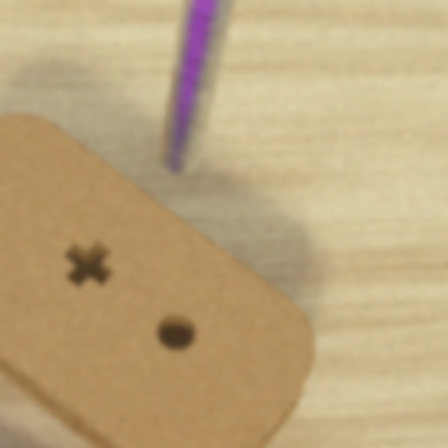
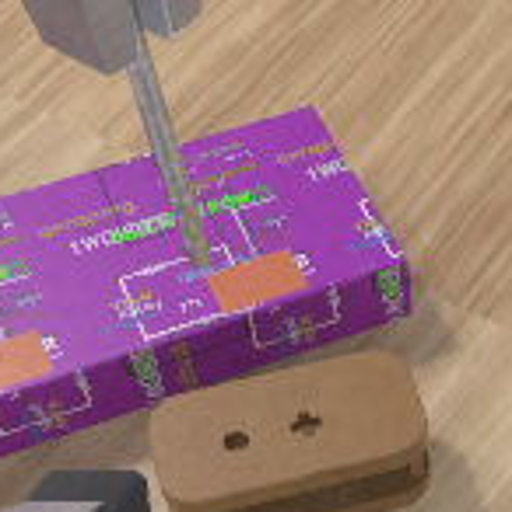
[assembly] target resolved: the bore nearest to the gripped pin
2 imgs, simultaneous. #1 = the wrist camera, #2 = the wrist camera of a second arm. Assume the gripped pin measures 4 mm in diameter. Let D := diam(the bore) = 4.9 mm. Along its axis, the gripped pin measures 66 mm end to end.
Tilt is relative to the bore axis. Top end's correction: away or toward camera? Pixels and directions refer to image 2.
away

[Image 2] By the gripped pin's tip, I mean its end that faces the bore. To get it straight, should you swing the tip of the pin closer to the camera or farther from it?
closer

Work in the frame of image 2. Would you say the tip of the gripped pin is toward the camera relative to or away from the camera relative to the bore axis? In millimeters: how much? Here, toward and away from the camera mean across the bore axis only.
Toward, 1.9 mm

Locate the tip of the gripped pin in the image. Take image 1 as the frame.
(180, 155)

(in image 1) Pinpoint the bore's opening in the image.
(176, 331)

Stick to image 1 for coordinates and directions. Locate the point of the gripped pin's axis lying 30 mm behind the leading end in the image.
(207, 9)

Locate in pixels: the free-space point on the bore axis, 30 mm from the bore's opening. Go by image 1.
(178, 256)

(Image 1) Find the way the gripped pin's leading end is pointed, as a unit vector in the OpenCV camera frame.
[-0.10, 0.47, 0.88]

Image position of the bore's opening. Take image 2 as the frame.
(236, 441)

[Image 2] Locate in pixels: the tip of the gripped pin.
(200, 259)

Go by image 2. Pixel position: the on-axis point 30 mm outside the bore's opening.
(212, 343)

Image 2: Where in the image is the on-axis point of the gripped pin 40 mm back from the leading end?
(142, 74)

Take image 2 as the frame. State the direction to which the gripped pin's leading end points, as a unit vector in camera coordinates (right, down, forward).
[0.03, 0.55, 0.83]

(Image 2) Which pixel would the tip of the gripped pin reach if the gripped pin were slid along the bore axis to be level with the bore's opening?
(245, 446)

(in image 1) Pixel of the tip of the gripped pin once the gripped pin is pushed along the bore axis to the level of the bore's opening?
(176, 313)
